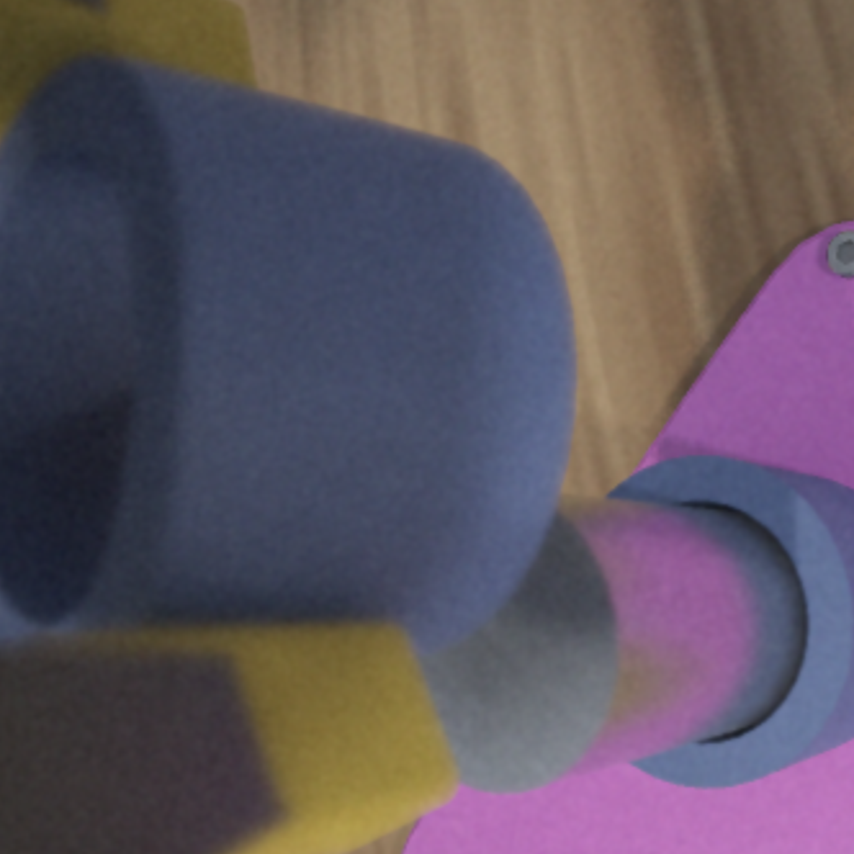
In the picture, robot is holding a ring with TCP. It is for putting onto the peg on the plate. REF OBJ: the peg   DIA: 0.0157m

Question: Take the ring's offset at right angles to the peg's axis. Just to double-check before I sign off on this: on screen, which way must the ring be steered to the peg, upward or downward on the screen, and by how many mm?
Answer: Downward, 11.4 mm

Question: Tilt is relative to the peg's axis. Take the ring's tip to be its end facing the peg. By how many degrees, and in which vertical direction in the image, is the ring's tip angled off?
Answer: 4.7° up

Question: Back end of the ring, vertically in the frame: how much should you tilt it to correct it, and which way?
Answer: 4.7°, up

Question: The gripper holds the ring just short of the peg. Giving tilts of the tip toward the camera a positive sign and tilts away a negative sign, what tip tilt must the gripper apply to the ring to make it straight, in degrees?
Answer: -8.7°

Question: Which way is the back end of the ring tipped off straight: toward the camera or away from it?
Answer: The back end is tipped away from the camera.
